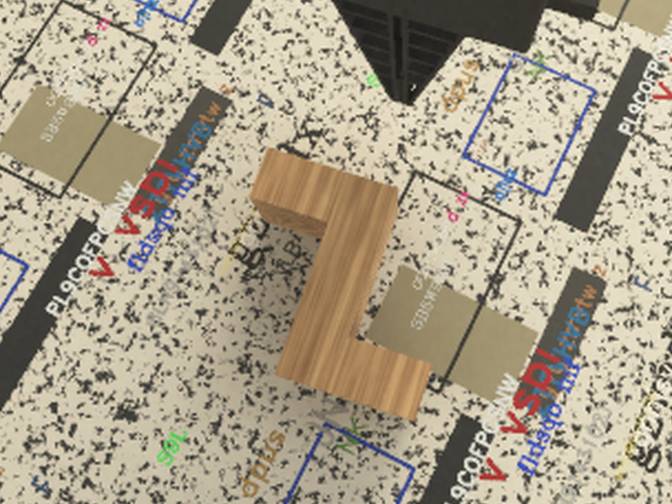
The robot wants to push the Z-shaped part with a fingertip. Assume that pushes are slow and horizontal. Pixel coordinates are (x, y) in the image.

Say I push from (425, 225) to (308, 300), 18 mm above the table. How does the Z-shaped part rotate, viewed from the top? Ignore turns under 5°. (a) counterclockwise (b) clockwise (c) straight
a
